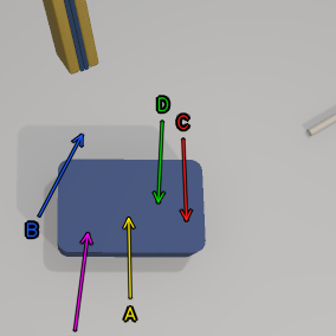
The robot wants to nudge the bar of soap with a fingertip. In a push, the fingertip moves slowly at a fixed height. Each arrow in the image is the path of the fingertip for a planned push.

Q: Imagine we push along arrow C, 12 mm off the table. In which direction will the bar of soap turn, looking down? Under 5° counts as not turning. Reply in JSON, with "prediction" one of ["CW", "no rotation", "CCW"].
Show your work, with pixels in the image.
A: The push goes from [183, 139] to [186, 220].
In the image, it goes mostly down.
The center of mass is at [128, 209].
The push's line passes right of the center of mass.
Pushing down, right of the center of mass, turns it clockwise.
Answer: {"prediction": "CW"}
